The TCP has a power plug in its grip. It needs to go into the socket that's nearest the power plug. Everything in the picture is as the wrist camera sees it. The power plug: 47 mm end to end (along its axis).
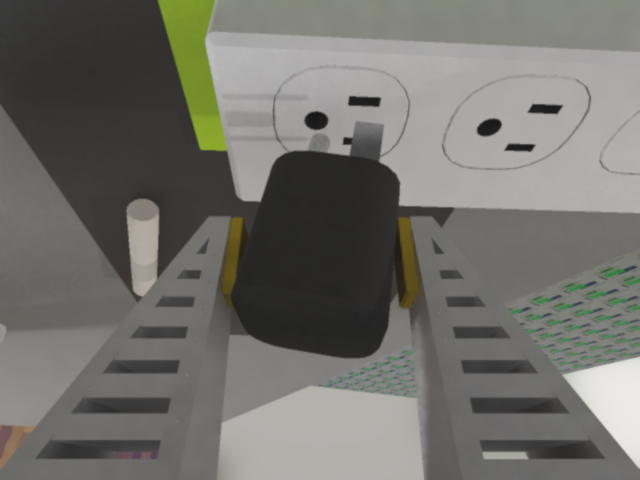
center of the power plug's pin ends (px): [345, 142]
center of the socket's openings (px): [340, 121]
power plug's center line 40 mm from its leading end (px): [314, 295]
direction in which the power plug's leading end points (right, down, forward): [0.17, -0.83, 0.53]
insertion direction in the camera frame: [0.00, -0.85, 0.53]
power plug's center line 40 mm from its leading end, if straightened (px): [352, 299]
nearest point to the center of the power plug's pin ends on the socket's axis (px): [340, 144]
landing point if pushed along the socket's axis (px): [344, 120]

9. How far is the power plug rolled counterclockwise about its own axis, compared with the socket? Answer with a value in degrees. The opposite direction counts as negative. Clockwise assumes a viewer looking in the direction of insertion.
+3

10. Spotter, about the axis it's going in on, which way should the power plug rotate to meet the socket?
Clockwise

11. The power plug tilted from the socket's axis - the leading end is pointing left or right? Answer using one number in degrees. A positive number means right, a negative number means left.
+10

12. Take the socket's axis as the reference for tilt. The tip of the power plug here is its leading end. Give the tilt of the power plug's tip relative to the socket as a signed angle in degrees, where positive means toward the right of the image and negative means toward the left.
+10°

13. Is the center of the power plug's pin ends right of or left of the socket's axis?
right

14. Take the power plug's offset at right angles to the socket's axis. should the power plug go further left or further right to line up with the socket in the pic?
further left

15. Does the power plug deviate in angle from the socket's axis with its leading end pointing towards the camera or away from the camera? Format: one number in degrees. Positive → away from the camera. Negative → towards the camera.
+1

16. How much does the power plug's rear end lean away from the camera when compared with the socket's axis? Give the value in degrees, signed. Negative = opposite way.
-1
